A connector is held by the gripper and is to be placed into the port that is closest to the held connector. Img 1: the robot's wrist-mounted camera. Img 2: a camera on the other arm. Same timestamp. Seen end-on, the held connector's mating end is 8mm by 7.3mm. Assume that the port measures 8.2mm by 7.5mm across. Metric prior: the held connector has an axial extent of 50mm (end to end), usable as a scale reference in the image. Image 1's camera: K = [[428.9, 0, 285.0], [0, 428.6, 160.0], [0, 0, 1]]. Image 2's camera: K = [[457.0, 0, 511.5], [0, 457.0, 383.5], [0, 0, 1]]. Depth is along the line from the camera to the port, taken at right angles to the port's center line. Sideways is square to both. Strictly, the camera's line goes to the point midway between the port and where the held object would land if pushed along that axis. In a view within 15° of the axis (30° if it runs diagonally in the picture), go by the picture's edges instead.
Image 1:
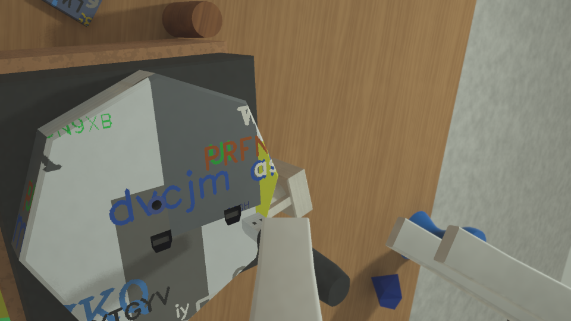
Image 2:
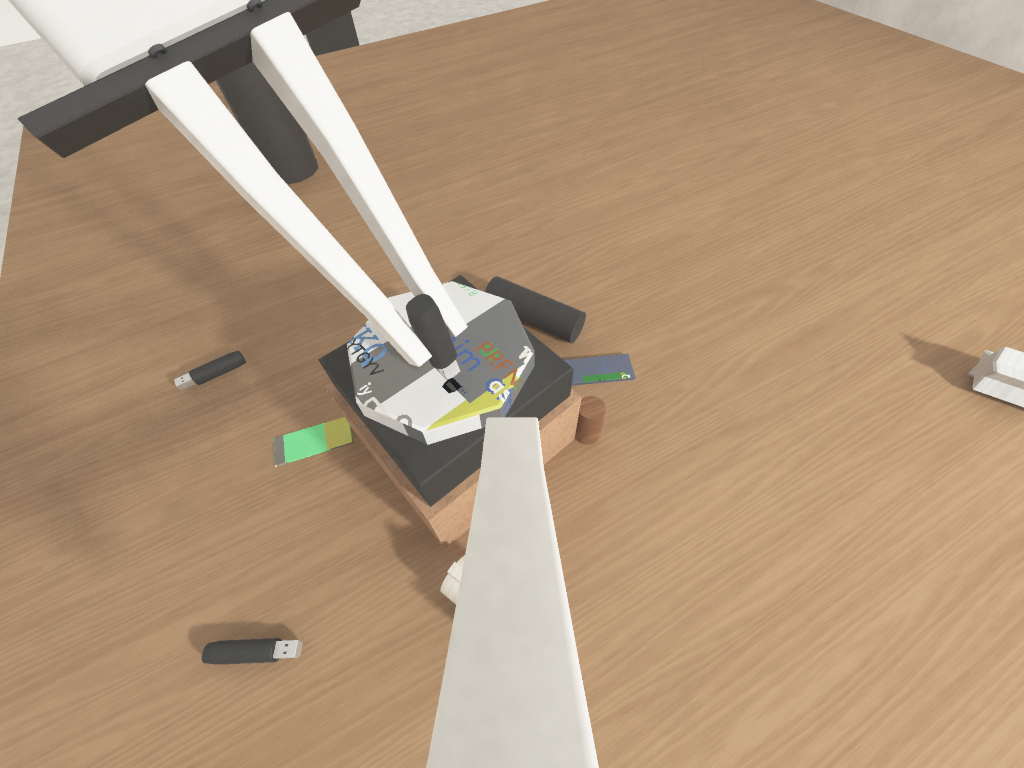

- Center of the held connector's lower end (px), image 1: [250, 223]
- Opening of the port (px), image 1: [233, 215]
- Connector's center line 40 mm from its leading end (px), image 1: [318, 275]
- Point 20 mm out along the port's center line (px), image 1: [261, 232]
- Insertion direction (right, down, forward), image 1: [-0.64, -0.23, 0.73]
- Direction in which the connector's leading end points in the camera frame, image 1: [-0.63, -0.34, 0.70]
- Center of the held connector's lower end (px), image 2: [449, 371]
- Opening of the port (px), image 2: [451, 385]
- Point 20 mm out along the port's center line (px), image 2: [445, 362]
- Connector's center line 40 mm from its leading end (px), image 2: [426, 320]
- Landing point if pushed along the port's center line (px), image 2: [453, 385]
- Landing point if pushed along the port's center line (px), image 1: [233, 213]

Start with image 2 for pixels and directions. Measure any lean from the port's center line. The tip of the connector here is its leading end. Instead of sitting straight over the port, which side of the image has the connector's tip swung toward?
Right

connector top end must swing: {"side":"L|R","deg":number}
{"side":"R","deg":5.9}

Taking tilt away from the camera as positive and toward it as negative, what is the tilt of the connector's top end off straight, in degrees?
-2.4°

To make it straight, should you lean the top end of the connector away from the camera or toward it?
away

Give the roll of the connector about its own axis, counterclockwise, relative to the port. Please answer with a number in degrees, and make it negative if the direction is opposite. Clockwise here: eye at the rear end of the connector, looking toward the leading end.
2.8

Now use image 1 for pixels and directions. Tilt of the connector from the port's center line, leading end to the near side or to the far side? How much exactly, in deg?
Near side, 4.1°

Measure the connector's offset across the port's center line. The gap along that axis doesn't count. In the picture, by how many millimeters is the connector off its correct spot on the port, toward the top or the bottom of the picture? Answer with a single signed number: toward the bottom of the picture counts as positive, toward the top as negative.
-0.9 mm

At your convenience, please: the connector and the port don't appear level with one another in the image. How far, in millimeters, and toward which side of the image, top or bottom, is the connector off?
Toward the top, 0.9 mm
